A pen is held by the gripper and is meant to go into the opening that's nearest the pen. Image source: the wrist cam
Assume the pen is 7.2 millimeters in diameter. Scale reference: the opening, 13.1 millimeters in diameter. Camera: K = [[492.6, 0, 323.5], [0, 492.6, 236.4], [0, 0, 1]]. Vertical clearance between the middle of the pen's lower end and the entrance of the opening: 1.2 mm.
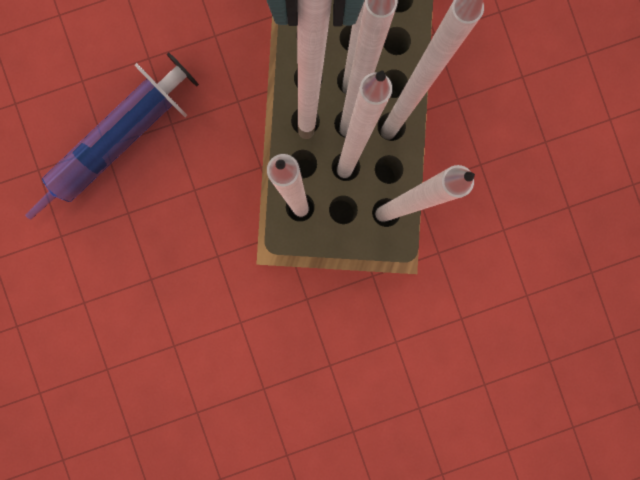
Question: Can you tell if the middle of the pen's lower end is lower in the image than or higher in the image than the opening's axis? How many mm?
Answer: Lower, 5 mm
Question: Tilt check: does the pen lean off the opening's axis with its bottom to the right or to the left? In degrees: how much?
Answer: Left, 2.0°
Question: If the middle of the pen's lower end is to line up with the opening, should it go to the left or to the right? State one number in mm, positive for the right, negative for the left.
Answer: 0
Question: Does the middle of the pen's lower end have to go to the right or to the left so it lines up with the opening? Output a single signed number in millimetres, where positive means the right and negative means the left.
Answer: 0
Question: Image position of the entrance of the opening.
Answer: (305, 120)
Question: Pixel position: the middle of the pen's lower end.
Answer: (306, 131)
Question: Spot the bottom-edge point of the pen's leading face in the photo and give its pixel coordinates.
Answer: (306, 137)
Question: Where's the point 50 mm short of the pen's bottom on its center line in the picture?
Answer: (308, 98)
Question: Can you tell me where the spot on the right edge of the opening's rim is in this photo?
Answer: (319, 121)
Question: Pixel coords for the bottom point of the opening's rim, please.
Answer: (305, 135)
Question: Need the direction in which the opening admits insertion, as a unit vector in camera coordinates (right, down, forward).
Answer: [-0.01, 0.01, 1.00]
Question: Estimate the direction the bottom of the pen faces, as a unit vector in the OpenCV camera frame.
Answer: [-0.05, 0.02, 1.00]
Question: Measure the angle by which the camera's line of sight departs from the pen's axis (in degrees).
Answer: 13.0°
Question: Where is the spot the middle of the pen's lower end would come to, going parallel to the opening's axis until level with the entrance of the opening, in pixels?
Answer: (306, 132)
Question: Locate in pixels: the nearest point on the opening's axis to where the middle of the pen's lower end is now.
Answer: (305, 120)
